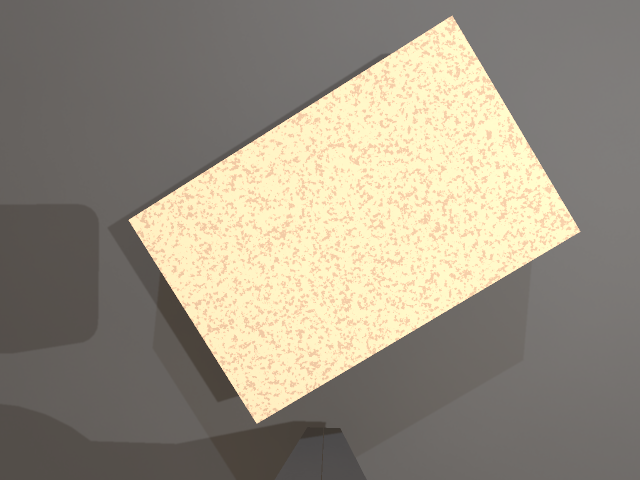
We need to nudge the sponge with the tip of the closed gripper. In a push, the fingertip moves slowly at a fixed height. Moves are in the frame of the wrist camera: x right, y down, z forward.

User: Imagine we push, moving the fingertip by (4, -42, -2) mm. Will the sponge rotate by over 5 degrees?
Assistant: Yes
